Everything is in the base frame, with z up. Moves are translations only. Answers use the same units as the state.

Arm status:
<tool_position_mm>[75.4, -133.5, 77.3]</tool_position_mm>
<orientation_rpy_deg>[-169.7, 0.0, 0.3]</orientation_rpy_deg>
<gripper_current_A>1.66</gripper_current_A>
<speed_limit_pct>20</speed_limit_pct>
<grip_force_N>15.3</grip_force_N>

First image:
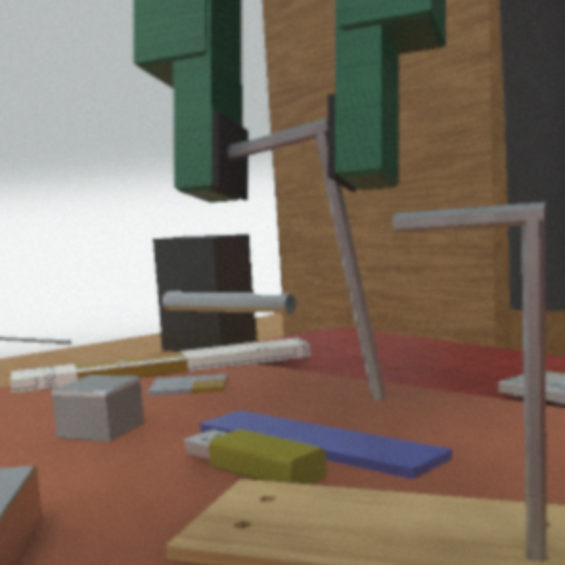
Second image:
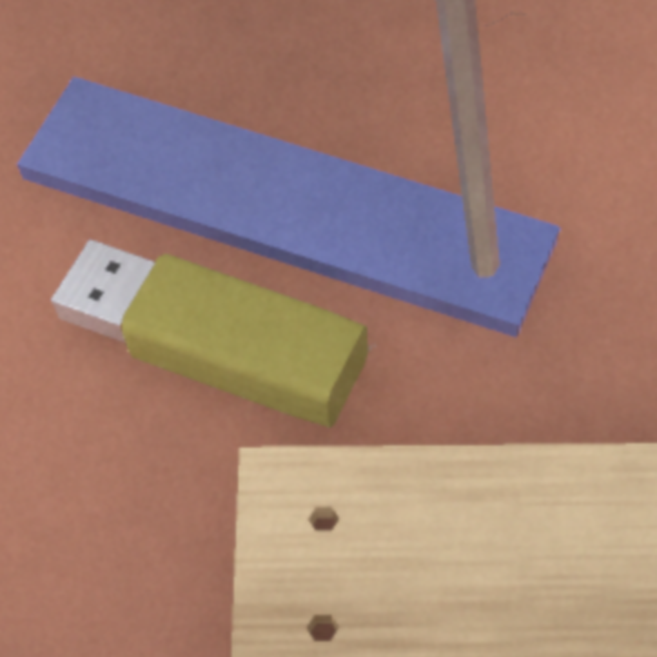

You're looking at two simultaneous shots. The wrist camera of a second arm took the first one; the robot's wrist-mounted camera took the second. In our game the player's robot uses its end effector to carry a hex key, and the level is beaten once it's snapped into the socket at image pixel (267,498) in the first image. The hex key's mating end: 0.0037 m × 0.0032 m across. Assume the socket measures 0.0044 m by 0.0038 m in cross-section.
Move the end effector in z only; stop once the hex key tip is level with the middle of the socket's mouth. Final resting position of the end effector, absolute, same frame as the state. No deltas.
[75.4, -133.5, 58.4]
